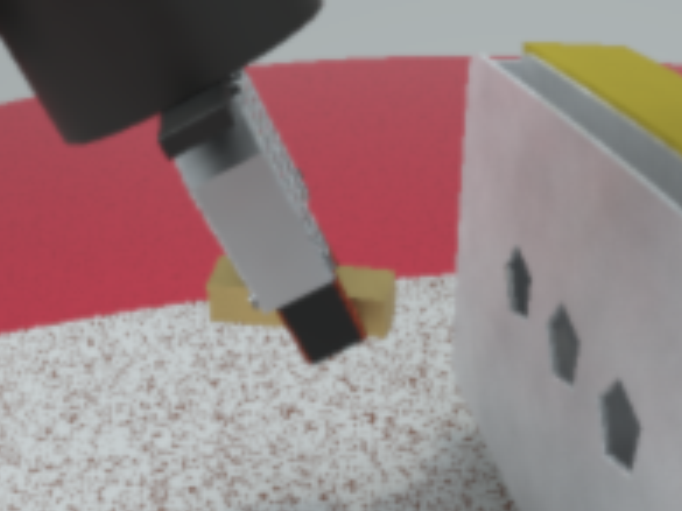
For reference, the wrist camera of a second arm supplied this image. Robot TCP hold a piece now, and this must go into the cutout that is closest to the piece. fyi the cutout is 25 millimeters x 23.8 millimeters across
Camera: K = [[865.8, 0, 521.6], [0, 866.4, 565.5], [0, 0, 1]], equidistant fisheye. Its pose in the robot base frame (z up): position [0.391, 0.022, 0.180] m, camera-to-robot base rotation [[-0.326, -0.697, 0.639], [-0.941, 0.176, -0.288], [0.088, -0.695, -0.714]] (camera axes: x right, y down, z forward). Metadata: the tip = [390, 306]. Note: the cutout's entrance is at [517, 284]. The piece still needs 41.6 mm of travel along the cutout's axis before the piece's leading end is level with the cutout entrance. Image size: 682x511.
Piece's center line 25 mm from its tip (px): [312, 298]
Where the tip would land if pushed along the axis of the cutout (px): [517, 293]
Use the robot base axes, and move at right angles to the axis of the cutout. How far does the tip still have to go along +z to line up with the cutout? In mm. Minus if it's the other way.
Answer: 3
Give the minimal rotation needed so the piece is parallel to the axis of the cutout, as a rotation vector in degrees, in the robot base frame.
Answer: [-2, 0, 24]
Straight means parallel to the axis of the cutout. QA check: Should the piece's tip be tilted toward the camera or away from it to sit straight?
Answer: The tip should be tilted 20° away from the camera.
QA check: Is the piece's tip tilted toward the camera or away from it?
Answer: The tip is tilted 20° toward the camera.
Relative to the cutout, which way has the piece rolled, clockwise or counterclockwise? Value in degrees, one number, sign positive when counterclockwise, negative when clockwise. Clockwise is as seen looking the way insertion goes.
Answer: 0
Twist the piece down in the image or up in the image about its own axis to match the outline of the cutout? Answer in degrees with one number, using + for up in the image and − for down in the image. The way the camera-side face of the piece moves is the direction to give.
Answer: 0
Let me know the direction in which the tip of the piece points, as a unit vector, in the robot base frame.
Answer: [-0.40, -0.92, -0.03]
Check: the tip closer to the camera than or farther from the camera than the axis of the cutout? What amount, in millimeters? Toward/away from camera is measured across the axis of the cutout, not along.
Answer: Can't tell exactly from this view: probably between 1 mm closer and 13 mm farther. I'd look again from closer, or from another side.
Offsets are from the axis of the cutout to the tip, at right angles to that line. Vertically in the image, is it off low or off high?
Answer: Low
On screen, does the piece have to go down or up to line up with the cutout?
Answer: Up
